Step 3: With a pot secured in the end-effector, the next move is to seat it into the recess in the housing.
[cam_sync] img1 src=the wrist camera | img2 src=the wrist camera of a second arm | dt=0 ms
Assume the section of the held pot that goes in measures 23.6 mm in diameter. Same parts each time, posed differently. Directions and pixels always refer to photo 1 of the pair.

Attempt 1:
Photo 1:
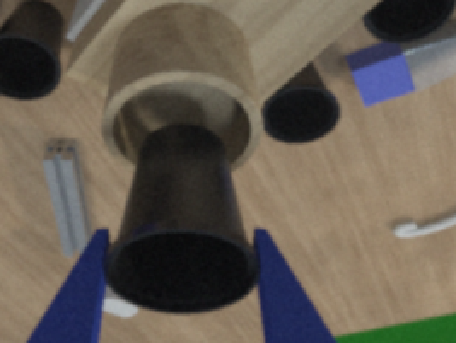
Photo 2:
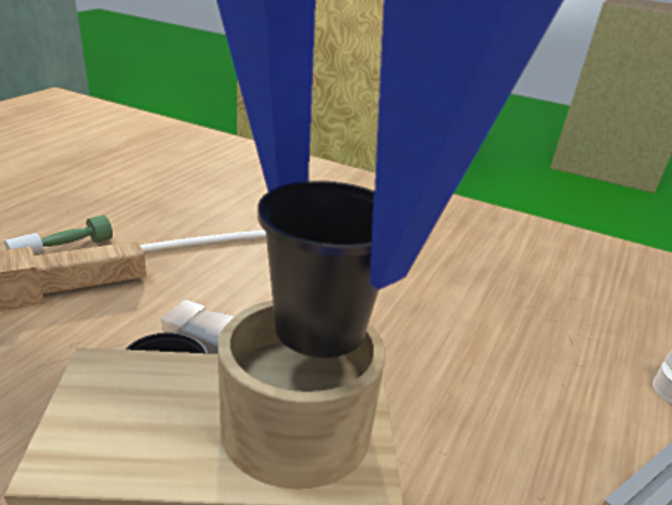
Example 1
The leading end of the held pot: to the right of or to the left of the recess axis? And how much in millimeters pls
0 mm

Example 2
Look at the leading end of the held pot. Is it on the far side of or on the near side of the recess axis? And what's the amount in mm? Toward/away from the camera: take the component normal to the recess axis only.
far side, 6 mm

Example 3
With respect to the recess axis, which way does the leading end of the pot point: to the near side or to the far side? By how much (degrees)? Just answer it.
0°
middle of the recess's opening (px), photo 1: (181, 133)
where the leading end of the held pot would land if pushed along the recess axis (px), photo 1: (182, 148)

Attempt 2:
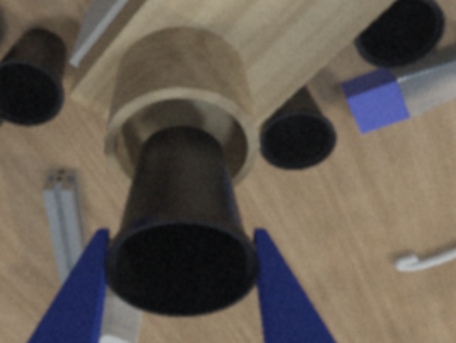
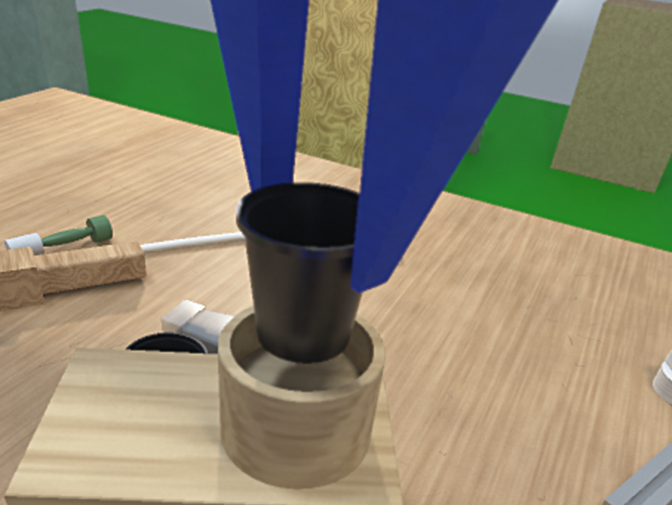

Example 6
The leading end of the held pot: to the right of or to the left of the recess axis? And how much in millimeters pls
0 mm

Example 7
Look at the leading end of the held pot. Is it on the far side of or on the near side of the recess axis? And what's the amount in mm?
0 mm

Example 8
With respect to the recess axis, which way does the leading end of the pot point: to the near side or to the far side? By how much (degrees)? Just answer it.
0°
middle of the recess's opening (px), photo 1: (181, 150)
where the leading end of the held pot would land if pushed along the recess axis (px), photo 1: (181, 150)

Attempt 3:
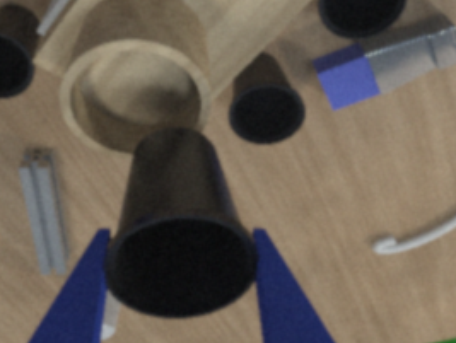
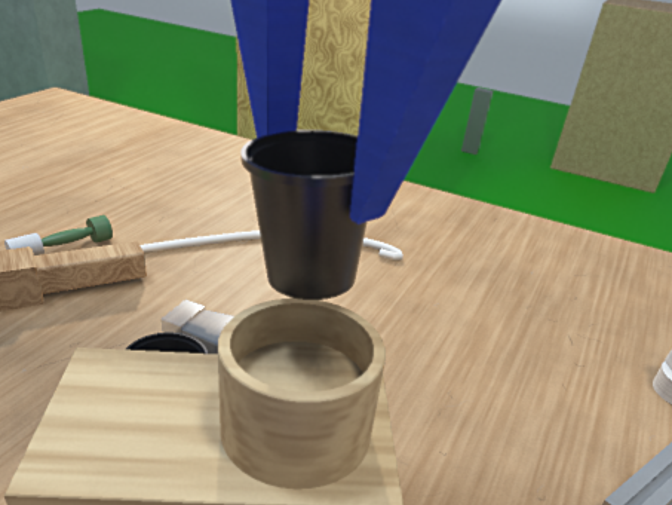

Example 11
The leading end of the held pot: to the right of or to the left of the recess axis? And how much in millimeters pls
right, 12 mm

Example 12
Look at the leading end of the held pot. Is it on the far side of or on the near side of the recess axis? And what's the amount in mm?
far side, 10 mm

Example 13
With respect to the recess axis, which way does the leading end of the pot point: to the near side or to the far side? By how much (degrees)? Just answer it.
far side, 2°
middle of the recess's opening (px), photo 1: (135, 105)
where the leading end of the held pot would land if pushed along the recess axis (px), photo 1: (175, 133)

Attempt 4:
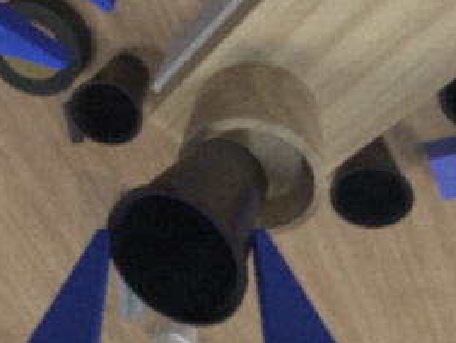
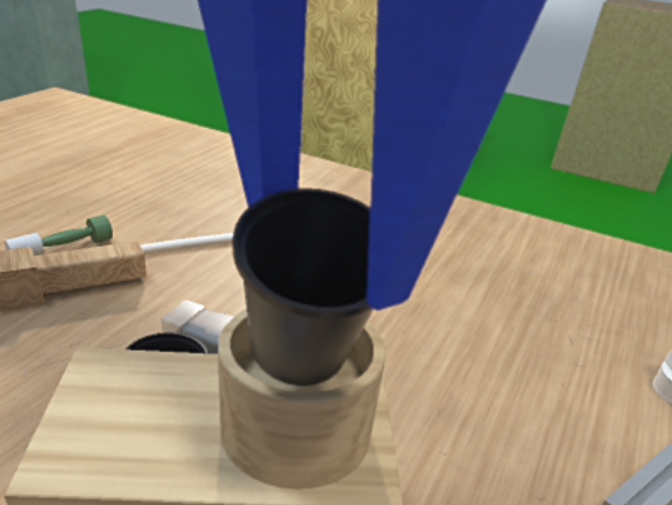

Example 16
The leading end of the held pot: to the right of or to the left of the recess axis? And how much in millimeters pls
left, 6 mm

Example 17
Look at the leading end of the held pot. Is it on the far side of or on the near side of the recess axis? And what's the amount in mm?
near side, 6 mm

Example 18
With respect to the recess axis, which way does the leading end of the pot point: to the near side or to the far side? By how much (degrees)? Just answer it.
far side, 6°
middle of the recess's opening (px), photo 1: (248, 181)
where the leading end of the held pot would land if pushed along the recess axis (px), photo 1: (229, 162)

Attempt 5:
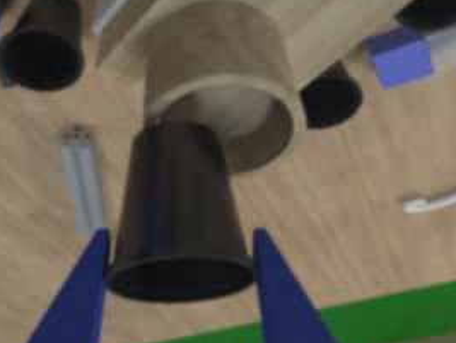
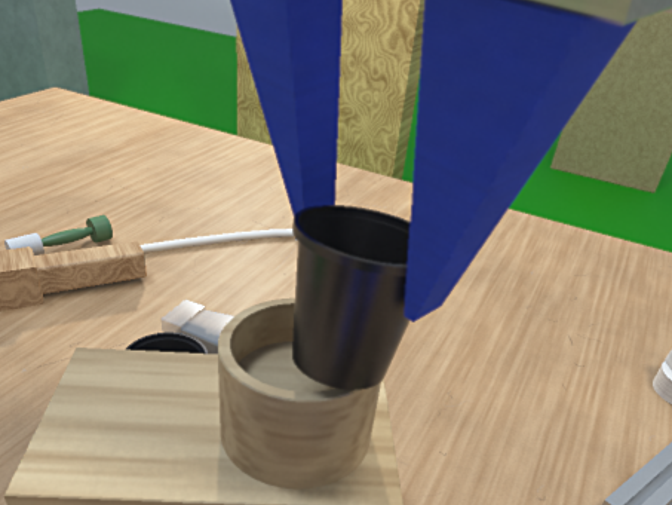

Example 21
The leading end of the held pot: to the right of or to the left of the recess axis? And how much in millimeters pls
left, 13 mm

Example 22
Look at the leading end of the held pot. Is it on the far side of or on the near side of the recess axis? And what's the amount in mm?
far side, 1 mm

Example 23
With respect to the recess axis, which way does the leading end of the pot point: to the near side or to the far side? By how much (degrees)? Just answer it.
near side, 9°
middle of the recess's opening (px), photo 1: (223, 134)
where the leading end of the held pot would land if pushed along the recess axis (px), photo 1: (175, 138)

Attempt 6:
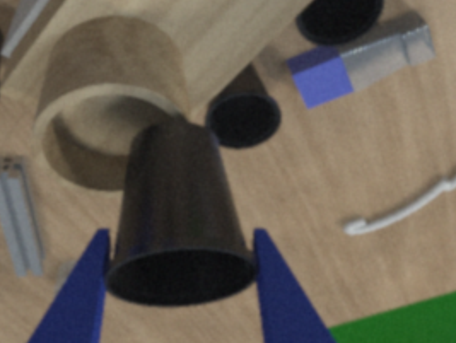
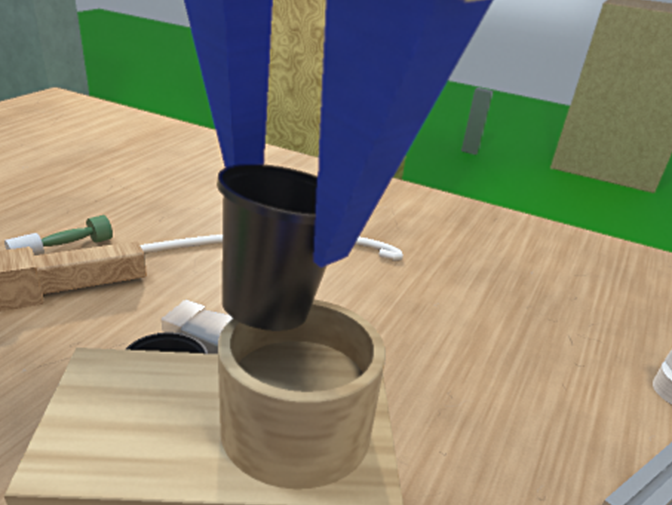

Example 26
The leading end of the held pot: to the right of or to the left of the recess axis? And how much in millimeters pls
right, 16 mm

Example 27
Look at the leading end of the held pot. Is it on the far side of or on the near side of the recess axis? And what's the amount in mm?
near side, 1 mm

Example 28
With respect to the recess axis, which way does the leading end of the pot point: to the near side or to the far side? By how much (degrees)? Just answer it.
near side, 10°
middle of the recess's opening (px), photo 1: (113, 146)
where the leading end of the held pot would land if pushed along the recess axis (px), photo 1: (173, 141)
